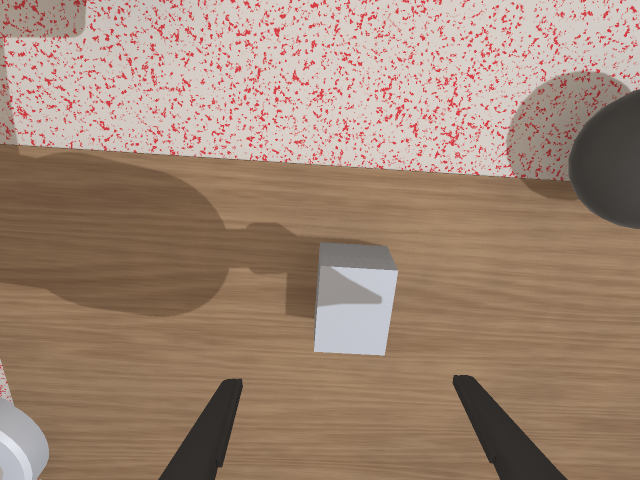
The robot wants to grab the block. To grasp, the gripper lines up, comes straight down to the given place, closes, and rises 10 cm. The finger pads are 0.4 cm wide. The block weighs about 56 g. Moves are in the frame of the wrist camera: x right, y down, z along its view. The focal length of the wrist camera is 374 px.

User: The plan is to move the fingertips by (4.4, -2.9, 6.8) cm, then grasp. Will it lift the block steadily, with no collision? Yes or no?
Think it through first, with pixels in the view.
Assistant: Open fingertips: (343, 287) and (487, 284)
Their height above the table: 0.8 cm
Way in: a finger hits the block at (345, 311).
Answer: No
